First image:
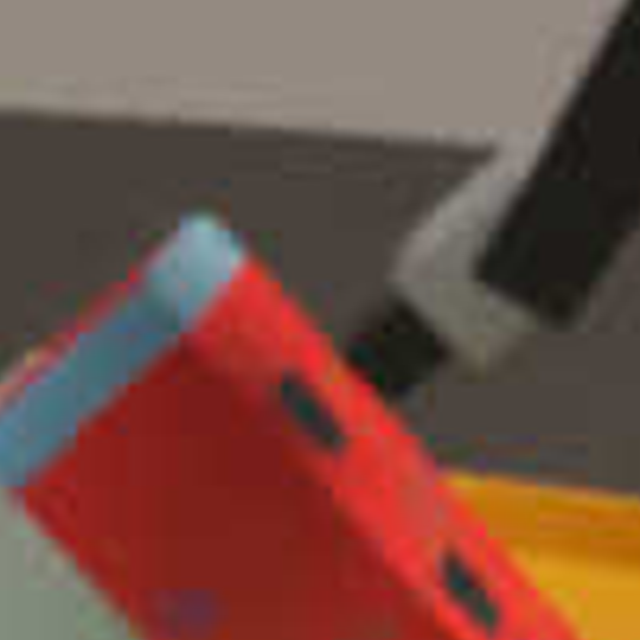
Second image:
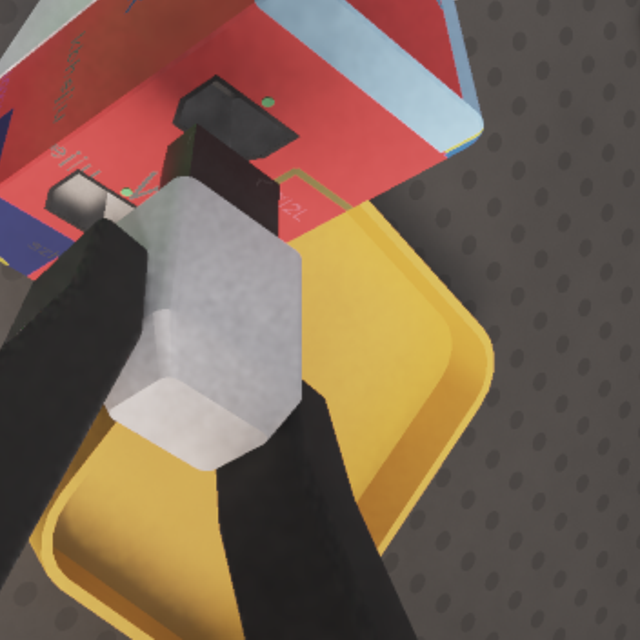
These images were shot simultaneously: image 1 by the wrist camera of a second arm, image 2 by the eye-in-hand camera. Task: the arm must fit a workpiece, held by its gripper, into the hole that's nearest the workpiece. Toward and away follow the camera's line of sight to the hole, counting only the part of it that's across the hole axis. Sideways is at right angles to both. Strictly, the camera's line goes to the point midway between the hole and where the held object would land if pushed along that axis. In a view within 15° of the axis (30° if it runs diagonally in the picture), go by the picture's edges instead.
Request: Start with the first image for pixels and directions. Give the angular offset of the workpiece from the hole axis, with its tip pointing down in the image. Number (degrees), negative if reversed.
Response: 2.2

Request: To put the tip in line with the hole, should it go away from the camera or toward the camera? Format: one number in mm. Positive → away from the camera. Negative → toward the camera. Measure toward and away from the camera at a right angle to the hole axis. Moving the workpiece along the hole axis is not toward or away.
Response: 4

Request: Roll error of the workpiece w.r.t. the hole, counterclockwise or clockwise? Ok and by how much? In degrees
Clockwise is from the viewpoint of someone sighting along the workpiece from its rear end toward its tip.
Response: counterclockwise, 3.0°

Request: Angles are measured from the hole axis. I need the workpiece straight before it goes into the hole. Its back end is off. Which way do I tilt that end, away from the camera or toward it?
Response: Away from the camera.

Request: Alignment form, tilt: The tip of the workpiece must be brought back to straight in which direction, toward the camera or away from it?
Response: The tip must be brought back 6.3° toward the camera.

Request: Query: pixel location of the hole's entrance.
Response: [313, 414]

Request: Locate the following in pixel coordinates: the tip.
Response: [372, 364]

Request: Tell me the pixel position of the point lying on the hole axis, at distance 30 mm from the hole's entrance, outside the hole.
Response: [476, 280]

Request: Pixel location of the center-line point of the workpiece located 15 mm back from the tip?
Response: [450, 295]

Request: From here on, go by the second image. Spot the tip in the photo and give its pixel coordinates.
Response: [214, 171]

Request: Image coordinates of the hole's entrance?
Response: [229, 125]

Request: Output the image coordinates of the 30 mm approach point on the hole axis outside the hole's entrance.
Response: [224, 285]

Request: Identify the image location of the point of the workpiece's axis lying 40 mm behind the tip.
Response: [189, 411]

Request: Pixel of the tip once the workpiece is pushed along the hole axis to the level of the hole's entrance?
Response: [217, 113]

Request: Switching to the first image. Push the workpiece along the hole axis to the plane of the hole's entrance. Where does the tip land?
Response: [307, 418]

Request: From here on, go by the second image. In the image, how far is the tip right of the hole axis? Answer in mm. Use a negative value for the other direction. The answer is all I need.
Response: -2

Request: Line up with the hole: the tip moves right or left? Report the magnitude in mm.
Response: right, 2 mm

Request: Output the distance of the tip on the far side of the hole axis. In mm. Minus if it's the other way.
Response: -3
